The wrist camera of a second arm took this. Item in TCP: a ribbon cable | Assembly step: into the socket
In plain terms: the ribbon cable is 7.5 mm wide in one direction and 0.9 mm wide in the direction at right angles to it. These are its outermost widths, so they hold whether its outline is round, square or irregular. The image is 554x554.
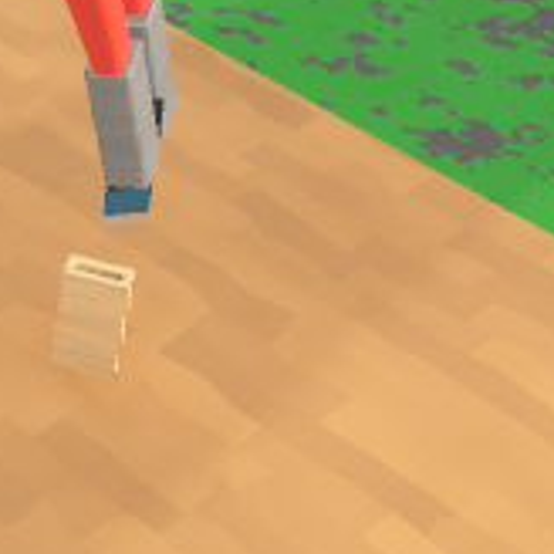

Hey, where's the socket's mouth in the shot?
[99, 270]
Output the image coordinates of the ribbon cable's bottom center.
[123, 227]
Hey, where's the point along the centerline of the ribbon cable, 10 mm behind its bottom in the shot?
[129, 188]
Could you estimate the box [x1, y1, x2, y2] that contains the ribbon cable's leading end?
[101, 223, 146, 231]
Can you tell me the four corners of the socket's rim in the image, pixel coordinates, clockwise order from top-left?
[77, 261], [125, 273], [122, 280], [74, 267]
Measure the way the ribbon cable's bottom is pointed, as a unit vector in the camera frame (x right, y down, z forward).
[0.01, 0.69, 0.73]
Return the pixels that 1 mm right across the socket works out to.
5.8
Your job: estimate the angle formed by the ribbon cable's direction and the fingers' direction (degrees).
13
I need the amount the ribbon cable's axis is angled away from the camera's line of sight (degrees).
41
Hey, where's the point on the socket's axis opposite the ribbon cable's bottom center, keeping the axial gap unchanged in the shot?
[107, 223]
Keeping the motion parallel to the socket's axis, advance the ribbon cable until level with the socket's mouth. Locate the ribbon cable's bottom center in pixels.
[115, 275]
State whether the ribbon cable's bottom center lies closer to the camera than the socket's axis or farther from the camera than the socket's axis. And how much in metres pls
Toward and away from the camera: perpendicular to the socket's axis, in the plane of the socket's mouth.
0.0004 m closer
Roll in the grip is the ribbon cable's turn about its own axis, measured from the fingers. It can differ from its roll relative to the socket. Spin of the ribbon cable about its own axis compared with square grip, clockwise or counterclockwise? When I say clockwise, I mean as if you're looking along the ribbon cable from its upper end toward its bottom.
Counterclockwise
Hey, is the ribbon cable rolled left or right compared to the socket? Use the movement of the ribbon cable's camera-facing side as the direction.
Right
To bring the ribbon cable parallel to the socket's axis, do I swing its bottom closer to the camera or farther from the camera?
Closer
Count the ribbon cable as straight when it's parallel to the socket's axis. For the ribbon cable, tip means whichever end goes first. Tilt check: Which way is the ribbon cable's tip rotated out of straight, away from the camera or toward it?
The tip is rotated 11° away from the camera.
